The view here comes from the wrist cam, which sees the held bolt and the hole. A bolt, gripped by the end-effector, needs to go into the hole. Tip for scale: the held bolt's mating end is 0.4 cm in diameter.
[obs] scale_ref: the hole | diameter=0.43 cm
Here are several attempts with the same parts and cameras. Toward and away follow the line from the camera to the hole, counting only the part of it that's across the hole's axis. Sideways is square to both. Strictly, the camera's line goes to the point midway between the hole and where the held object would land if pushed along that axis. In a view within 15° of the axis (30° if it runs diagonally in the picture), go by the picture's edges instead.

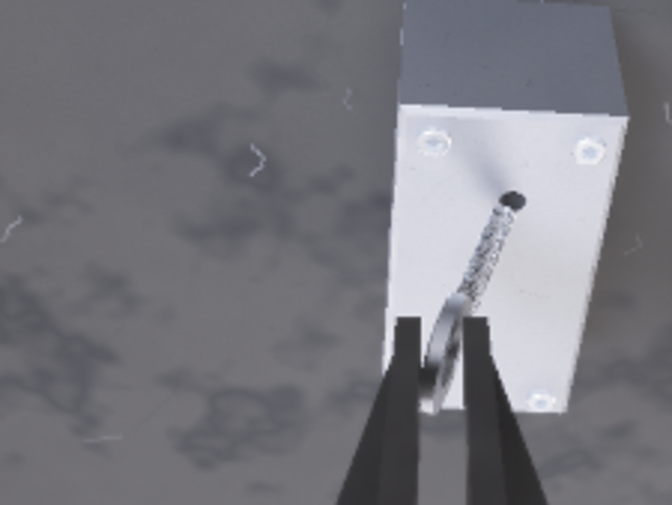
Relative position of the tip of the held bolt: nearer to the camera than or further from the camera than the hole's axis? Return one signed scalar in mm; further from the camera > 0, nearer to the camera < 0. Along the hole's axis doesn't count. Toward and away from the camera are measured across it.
0.5
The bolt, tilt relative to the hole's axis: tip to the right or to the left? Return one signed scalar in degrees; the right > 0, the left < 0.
18.2
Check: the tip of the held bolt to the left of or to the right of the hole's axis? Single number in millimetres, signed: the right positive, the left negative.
-1.5
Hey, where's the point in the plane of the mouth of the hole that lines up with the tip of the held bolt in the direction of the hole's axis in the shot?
(503, 204)

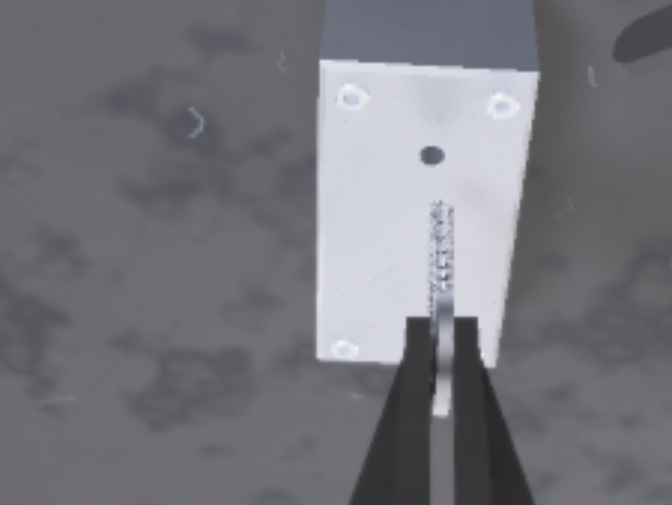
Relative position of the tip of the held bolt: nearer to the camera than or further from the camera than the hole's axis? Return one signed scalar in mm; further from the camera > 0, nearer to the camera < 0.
1.1
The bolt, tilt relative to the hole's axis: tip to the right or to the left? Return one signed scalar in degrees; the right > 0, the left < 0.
0.0
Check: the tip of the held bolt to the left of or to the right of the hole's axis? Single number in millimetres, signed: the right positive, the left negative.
1.6
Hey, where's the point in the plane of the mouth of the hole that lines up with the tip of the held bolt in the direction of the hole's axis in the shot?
(441, 161)

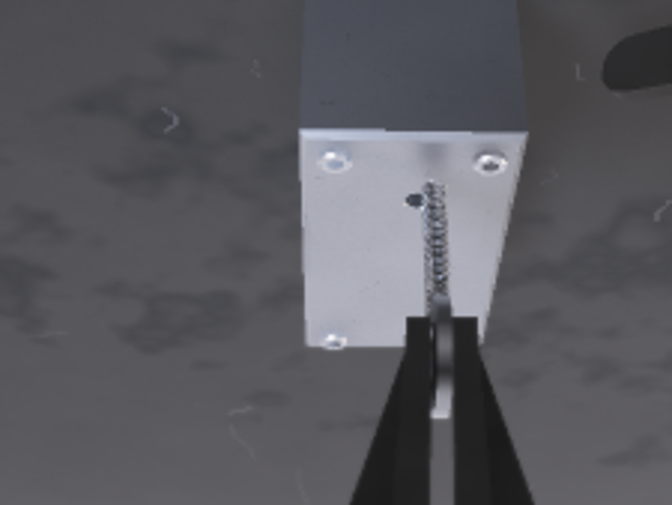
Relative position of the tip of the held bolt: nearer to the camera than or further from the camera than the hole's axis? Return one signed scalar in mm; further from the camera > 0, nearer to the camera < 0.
-7.5
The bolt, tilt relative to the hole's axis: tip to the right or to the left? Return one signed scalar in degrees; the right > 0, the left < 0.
0.2
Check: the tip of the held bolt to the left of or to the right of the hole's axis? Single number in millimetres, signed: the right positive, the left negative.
2.7
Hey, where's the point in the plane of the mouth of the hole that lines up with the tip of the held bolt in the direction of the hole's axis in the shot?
(433, 175)

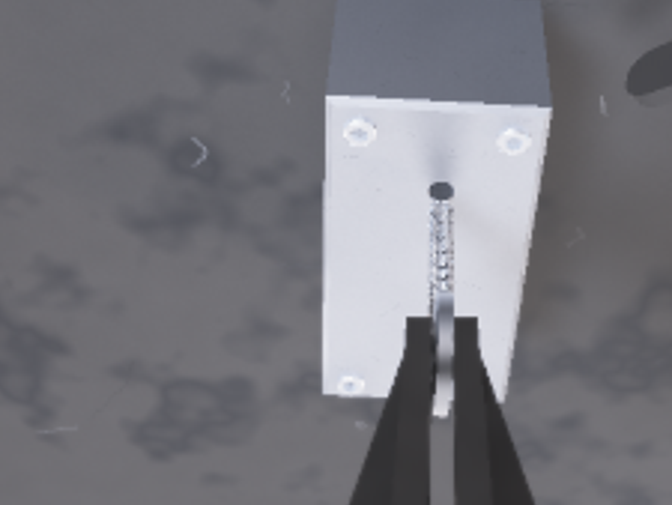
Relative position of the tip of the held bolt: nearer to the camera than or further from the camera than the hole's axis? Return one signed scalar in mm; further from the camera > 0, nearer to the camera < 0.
0.0
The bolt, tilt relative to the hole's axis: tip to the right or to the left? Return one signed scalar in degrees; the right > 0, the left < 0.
0.0
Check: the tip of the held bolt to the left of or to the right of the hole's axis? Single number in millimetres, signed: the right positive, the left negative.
0.0
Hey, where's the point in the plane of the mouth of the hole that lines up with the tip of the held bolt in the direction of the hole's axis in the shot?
(441, 192)

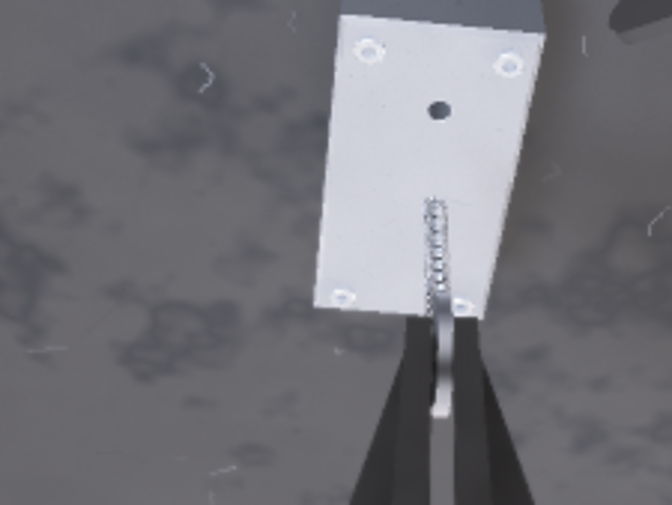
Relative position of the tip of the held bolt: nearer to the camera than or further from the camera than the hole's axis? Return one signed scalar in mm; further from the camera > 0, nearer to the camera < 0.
-2.2
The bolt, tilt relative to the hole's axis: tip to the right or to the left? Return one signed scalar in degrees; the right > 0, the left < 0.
-0.8
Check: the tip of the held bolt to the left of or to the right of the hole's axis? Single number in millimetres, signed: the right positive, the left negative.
-1.1
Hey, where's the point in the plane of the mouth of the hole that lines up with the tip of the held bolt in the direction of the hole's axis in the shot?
(433, 101)

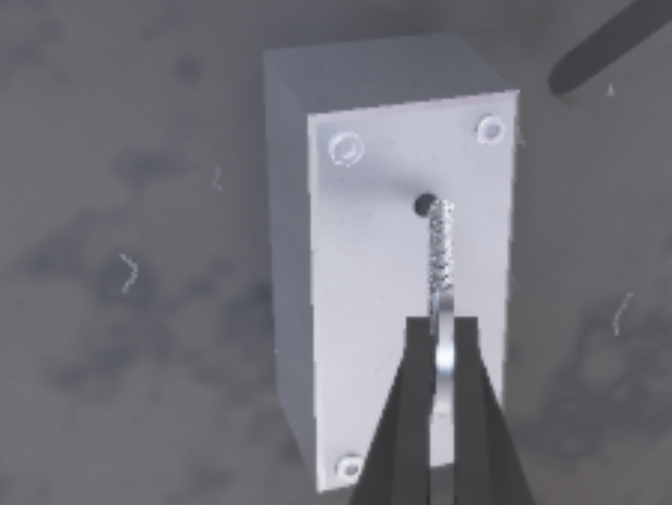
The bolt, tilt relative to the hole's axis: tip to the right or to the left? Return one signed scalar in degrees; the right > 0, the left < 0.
25.1
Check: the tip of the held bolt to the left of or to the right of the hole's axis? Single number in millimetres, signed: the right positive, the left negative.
1.7
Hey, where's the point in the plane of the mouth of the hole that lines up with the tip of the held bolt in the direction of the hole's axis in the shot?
(435, 200)

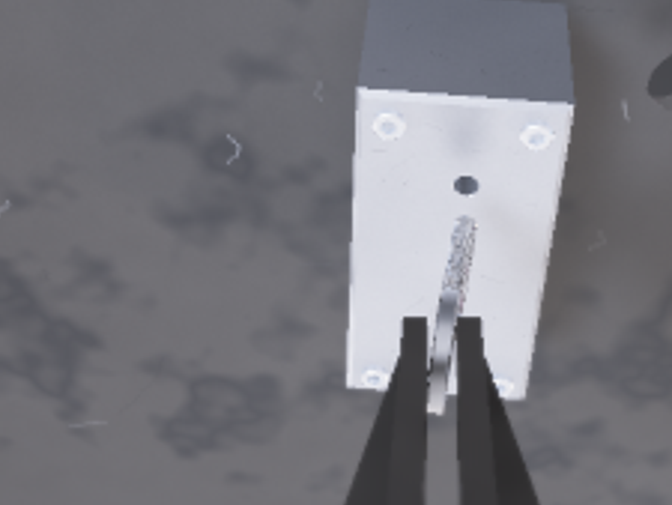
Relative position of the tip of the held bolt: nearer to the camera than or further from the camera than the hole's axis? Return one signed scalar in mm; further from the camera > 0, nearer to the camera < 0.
-0.1
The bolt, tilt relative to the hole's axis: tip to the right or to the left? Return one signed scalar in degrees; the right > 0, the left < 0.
5.4
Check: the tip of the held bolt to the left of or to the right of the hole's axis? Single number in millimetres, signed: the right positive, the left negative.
0.1
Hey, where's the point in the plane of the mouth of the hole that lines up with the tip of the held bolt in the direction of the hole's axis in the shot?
(466, 185)

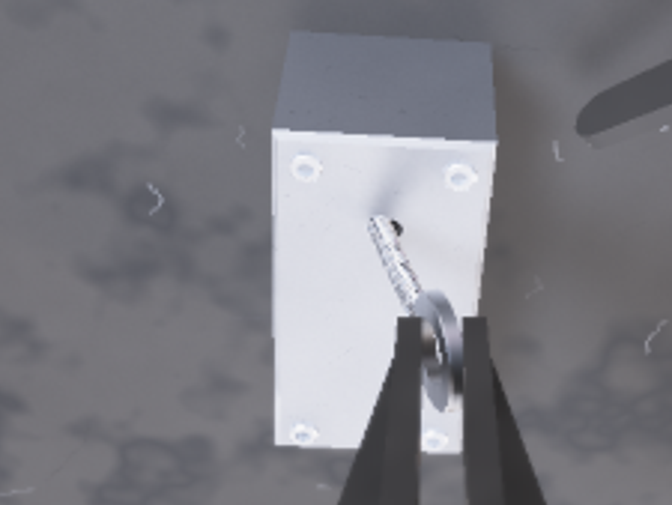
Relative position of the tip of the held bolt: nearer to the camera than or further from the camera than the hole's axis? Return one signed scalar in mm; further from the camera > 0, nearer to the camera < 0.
-2.1
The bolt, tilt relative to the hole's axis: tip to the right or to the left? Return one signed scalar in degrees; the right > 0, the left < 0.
-18.7
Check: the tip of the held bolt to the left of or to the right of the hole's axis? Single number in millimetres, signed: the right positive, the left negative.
-1.9
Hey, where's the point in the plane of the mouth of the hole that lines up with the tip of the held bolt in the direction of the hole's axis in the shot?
(377, 219)
